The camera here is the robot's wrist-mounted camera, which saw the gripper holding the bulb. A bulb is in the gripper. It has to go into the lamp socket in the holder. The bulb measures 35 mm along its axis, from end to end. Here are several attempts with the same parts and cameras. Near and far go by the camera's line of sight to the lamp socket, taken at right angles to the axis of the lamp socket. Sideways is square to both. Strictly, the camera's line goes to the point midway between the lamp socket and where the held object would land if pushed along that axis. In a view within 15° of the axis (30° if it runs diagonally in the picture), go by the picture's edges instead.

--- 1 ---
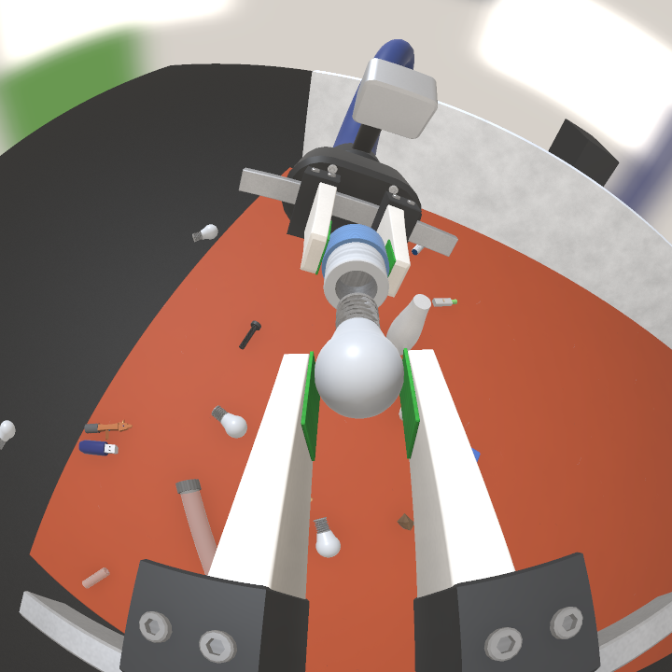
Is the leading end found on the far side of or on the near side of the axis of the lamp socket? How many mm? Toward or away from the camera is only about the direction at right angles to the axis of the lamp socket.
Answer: 0.0 mm
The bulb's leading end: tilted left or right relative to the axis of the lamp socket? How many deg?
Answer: 0°
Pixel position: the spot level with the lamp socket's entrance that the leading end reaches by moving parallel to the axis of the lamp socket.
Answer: (356, 289)
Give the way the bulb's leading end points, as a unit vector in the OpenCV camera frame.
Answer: [0.03, -0.65, 0.76]
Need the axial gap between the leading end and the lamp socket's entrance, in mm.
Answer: 10.8

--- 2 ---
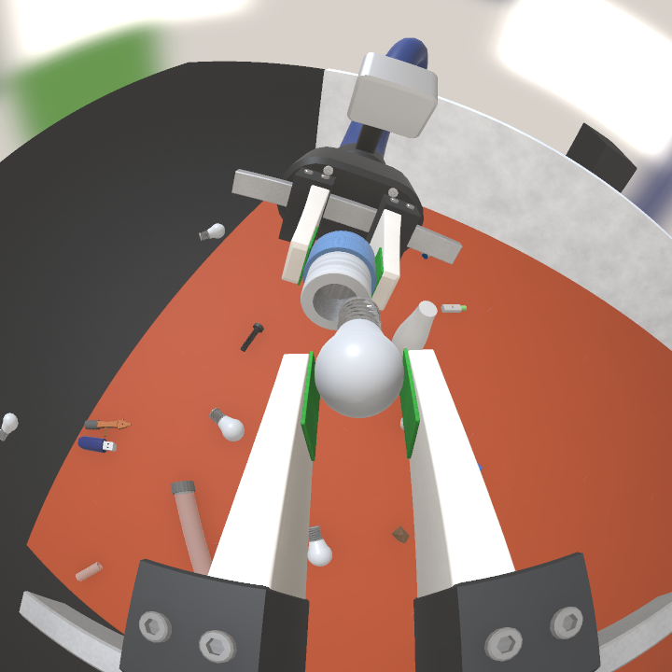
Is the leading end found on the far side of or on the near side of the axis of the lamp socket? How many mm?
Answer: 1.8 mm to the far side
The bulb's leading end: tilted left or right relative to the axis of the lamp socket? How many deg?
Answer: 1° left
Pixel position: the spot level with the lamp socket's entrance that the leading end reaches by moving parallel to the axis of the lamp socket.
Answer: (359, 311)
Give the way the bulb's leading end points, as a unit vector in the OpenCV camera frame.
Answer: [0.06, -0.60, 0.80]
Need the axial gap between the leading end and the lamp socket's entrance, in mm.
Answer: 1.1

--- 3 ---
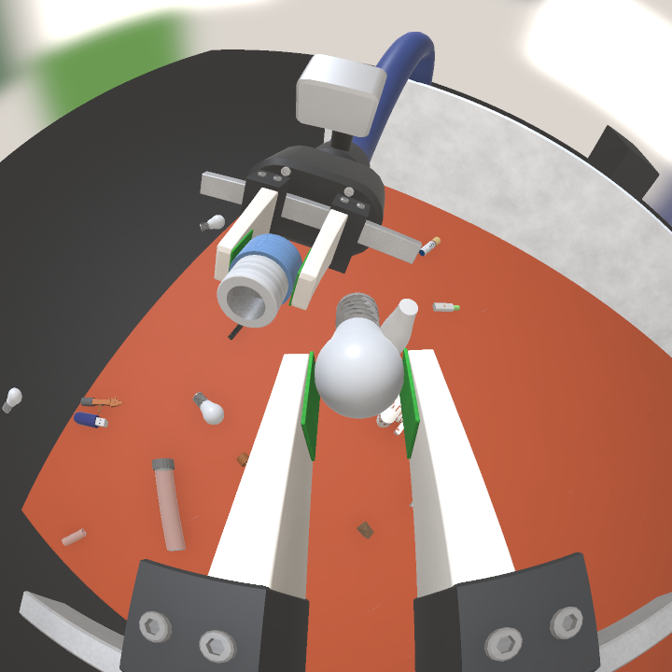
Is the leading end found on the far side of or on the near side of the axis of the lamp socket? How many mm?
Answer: 15.5 mm to the near side
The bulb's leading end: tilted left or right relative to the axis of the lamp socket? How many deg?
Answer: 6° left
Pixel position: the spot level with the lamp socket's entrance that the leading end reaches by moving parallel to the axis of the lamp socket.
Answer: (357, 307)
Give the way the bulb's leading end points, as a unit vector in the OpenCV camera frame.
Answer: [0.03, -0.65, 0.76]
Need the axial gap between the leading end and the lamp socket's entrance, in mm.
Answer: 0.9

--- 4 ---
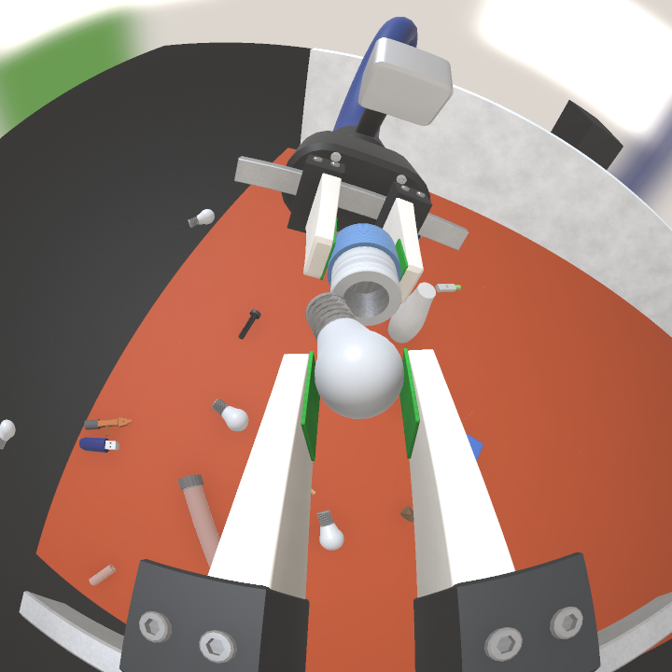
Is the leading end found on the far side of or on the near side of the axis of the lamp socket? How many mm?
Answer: 0.7 mm to the far side
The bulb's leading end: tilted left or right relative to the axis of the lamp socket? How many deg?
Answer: 21° left
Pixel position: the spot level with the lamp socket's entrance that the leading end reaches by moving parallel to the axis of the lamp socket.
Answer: (325, 302)
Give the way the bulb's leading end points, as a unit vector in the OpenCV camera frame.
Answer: [-0.33, -0.65, 0.69]
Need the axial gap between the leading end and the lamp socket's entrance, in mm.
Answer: 3.1

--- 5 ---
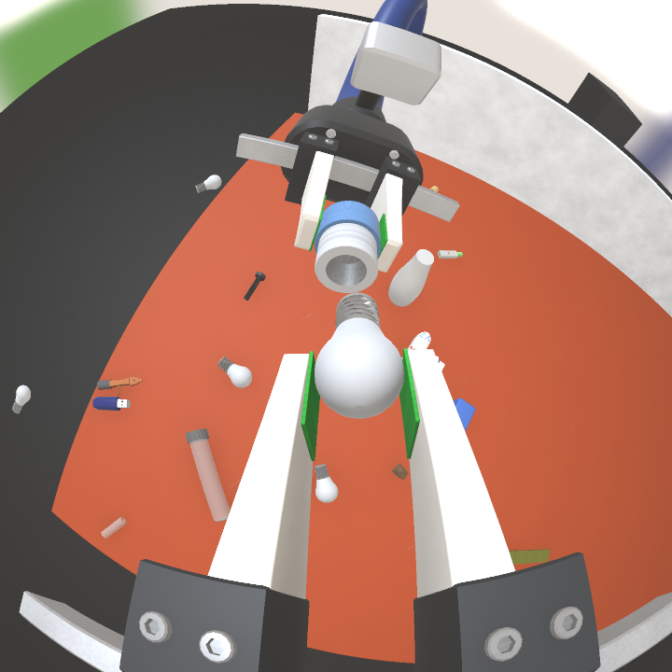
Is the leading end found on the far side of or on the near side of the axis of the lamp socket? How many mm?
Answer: 0.4 mm to the near side
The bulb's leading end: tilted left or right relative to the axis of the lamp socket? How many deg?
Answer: 2° left
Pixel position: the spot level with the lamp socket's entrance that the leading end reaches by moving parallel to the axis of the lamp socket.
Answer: (358, 270)
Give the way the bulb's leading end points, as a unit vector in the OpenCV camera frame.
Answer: [0.03, -0.65, 0.76]
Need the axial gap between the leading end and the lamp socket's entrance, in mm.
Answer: 17.0

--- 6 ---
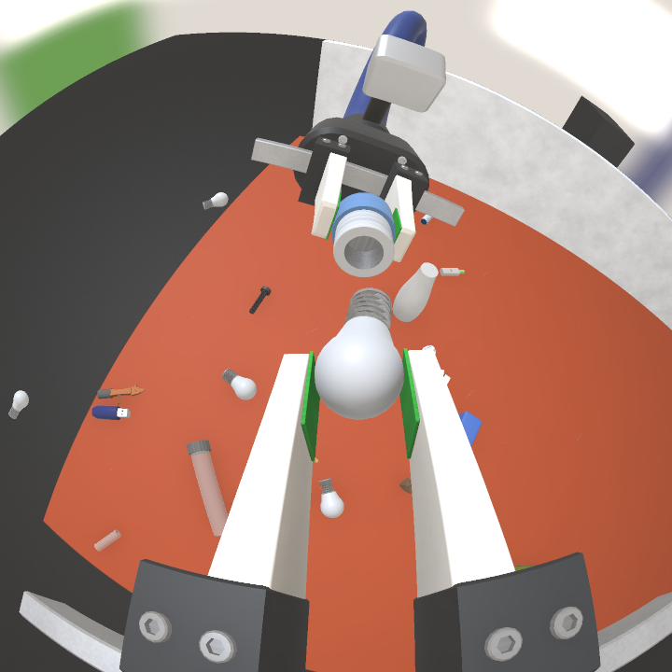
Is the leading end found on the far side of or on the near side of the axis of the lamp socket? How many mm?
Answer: 2.1 mm to the far side
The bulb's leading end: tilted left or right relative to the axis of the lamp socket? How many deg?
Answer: 7° right
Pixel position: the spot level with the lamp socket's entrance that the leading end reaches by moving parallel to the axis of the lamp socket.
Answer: (369, 258)
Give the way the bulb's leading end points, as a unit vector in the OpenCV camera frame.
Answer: [0.19, -0.71, 0.68]
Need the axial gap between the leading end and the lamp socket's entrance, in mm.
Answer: 23.7

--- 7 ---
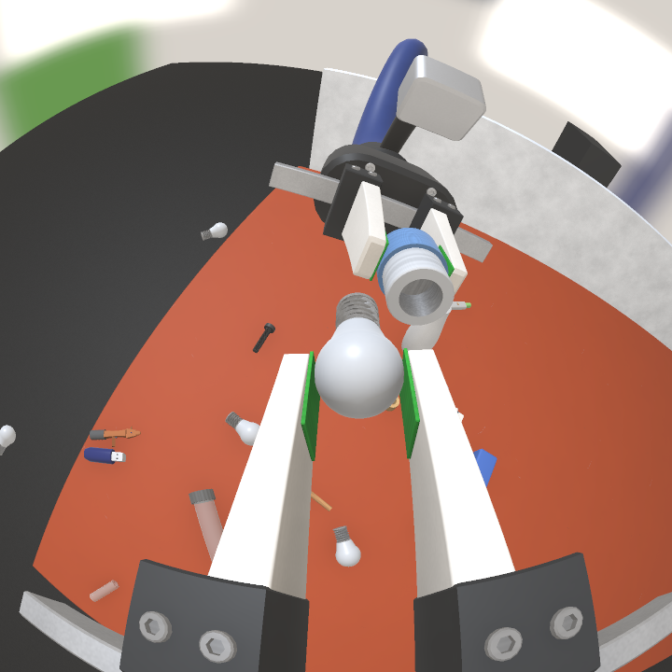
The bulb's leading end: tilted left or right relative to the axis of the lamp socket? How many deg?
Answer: 0°
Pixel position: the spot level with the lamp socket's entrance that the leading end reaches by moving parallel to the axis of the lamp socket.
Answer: (356, 303)
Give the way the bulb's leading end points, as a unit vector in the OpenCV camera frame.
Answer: [0.03, -0.65, 0.76]
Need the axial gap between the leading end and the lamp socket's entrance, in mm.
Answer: 2.7

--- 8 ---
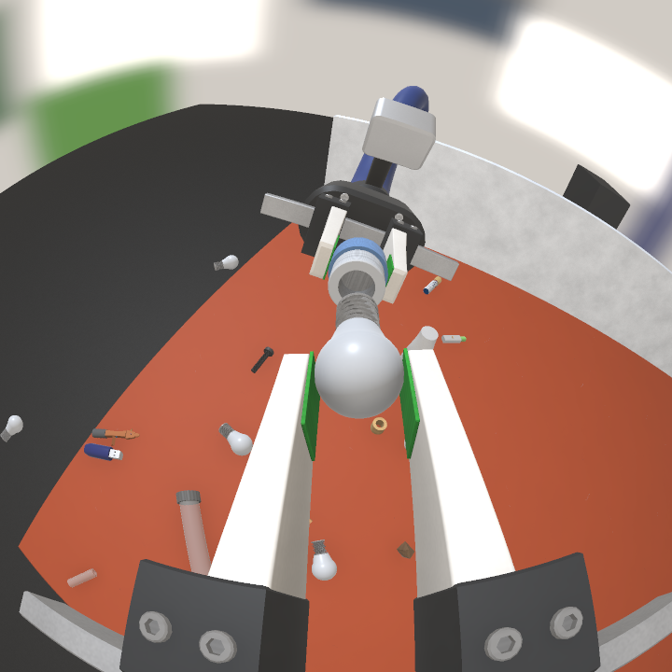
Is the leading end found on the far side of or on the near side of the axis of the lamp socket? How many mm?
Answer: 3.2 mm to the near side
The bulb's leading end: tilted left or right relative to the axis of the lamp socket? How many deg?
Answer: 4° left
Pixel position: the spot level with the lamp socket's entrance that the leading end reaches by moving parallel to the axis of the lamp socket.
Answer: (359, 279)
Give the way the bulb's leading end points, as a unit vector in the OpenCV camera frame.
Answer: [0.03, -0.65, 0.76]
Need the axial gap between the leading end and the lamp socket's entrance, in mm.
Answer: 23.1
